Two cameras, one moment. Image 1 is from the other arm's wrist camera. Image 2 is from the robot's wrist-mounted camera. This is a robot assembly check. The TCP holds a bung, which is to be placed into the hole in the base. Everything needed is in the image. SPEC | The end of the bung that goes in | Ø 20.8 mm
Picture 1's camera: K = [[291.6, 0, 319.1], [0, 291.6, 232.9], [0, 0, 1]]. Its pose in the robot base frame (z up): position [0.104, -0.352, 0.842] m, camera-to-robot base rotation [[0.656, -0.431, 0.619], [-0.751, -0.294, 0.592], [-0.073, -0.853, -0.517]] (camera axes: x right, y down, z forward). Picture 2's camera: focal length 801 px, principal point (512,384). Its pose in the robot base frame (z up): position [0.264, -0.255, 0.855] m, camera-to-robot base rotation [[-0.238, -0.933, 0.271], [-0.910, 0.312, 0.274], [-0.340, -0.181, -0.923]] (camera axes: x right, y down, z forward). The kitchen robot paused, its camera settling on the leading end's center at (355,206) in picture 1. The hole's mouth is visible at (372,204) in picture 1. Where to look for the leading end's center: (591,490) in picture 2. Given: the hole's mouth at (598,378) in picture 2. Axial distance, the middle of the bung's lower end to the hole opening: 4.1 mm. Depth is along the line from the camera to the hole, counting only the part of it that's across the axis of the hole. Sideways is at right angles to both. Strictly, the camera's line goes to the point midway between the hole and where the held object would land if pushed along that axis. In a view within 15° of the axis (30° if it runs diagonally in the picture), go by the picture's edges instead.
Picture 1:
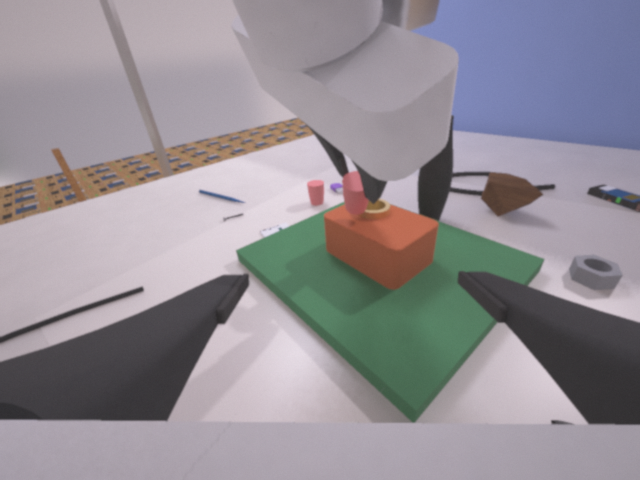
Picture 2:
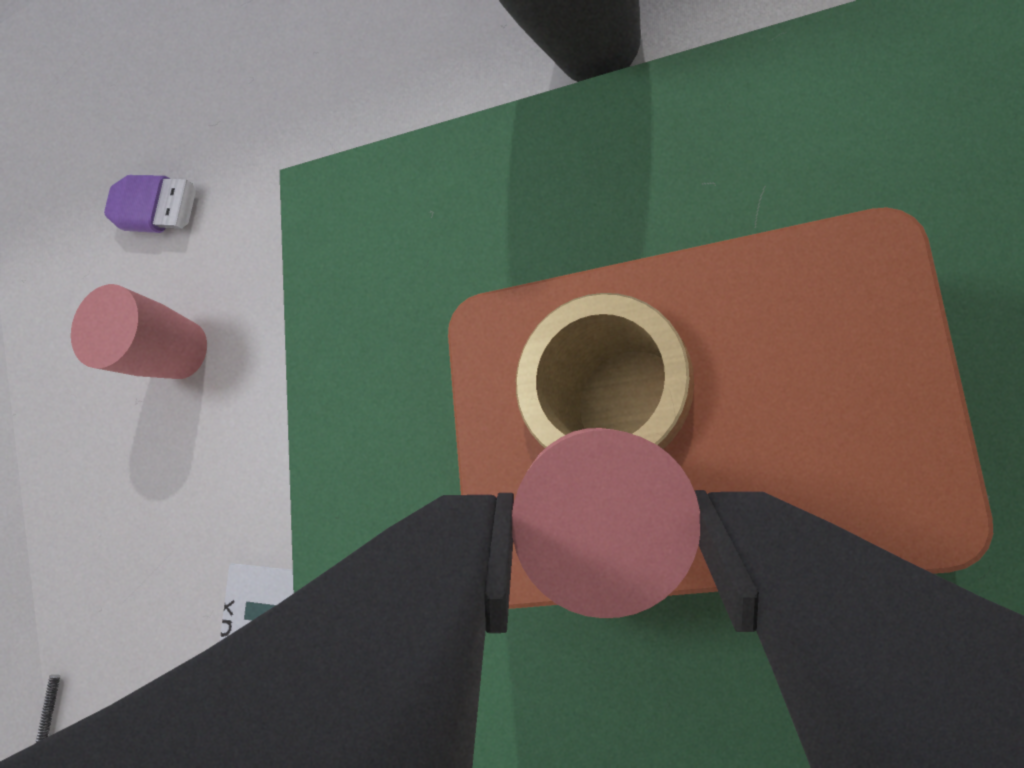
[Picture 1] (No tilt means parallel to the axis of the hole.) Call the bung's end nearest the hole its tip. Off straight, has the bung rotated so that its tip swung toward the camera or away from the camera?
Away from the camera

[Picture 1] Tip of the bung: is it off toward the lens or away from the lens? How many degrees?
Away from the lens, 21°

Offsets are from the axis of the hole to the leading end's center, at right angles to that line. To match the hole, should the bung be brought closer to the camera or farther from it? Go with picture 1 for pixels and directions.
Farther

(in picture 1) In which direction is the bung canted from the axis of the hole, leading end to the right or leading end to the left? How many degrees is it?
Left, 3 degrees

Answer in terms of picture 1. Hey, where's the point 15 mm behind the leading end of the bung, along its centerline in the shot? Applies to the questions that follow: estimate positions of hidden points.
(356,193)

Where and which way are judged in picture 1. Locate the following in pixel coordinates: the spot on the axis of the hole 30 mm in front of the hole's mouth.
(373,170)

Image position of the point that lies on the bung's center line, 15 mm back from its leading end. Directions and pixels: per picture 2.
(598,506)

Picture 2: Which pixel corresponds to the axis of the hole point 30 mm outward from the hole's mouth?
(541,333)

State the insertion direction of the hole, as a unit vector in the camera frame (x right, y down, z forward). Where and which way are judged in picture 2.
[0.34, 0.18, 0.92]

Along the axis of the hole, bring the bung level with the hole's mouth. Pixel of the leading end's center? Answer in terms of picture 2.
(597,492)

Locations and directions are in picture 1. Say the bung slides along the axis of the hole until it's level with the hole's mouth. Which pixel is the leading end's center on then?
(355,211)

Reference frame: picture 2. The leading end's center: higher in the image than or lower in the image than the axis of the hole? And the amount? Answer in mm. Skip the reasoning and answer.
Lower, 16.2 mm

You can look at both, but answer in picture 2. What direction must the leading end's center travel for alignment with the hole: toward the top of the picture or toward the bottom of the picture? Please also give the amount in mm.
Up, 16.2 mm
